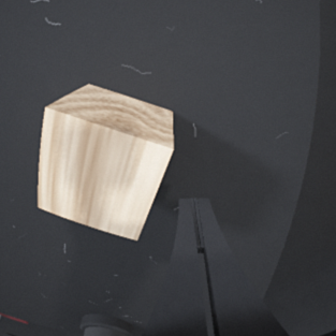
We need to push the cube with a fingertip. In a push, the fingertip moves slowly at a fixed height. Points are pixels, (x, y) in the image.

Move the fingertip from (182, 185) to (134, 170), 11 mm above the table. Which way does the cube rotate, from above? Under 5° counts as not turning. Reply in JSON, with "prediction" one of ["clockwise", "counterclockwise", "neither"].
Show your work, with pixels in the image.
In the image, it goes mostly left.
The center of mass is at (108, 155). Projected to the push's height, it's at (114, 142).
The push's line passes below the center of mass.
Pushing left, below the center of mass, turns it clockwise.
Answer: {"prediction": "clockwise"}
